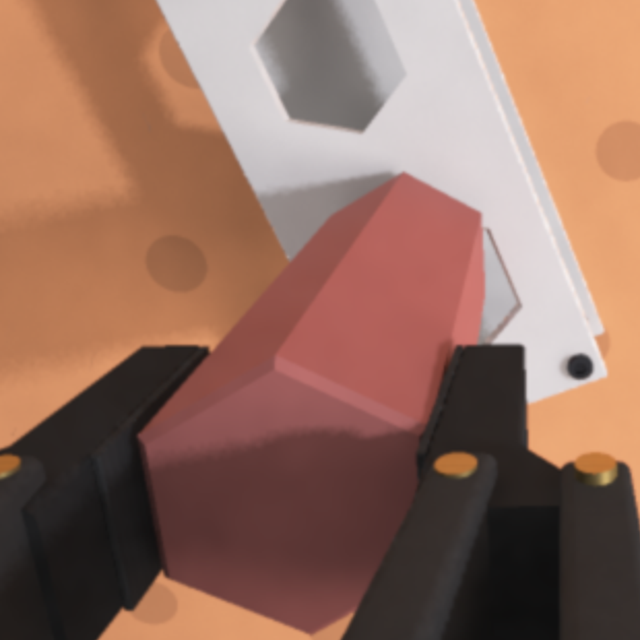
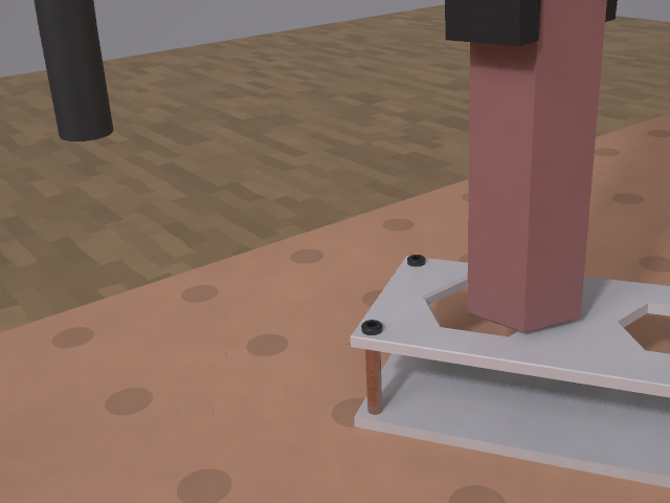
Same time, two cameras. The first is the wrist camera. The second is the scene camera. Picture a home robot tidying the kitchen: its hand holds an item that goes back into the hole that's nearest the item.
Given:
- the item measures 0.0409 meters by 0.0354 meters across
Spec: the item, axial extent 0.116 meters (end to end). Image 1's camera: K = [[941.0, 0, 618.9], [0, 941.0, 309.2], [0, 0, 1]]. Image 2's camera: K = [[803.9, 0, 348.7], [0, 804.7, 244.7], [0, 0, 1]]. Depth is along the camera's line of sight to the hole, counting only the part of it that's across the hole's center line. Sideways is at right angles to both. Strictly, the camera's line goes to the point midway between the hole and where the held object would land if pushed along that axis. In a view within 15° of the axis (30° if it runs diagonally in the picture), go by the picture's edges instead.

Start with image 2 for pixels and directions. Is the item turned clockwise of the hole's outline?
Yes.

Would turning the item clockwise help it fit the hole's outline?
No.

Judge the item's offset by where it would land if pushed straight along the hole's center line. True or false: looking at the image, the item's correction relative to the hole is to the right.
False

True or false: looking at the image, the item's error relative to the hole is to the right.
True

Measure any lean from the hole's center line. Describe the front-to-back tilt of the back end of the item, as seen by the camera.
Leaning toward the camera

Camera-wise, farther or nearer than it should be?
Nearer

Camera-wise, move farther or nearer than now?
Farther
